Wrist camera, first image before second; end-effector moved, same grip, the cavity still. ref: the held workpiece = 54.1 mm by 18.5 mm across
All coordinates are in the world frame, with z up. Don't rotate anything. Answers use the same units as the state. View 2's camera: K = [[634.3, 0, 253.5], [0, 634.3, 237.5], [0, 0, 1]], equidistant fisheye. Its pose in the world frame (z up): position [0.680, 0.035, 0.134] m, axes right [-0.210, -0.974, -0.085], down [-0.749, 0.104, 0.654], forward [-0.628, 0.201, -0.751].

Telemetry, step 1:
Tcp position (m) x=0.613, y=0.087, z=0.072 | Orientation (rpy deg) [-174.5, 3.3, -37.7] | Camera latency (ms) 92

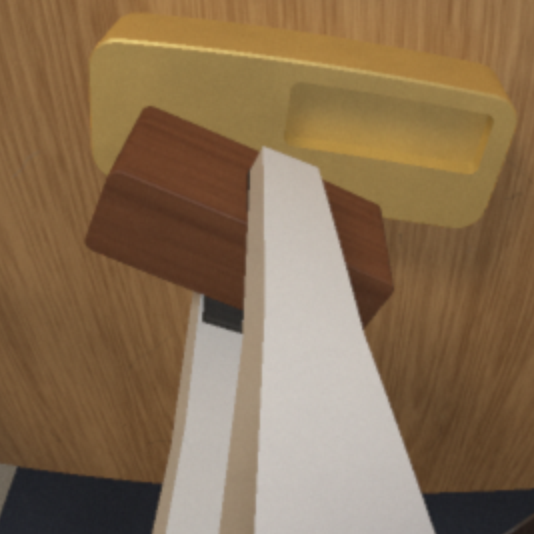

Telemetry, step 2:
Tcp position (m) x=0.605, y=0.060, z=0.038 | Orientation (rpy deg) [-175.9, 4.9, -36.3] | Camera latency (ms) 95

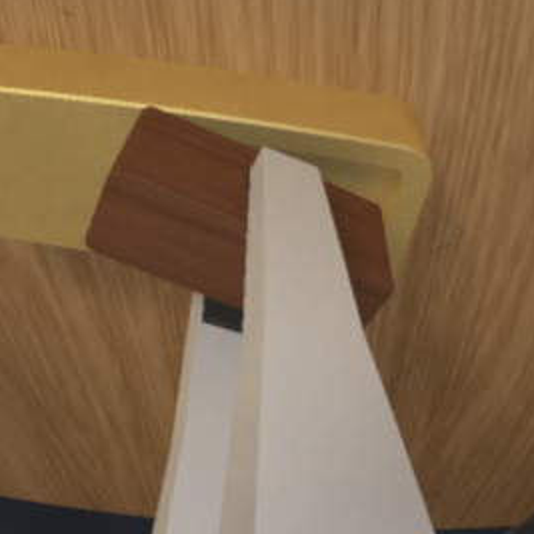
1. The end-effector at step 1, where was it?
x=0.613, y=0.087, z=0.072
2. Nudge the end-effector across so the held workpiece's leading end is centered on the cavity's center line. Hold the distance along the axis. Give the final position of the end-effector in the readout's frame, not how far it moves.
x=0.601, y=0.057, z=0.038
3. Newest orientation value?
[-175.9, 4.9, -36.3]
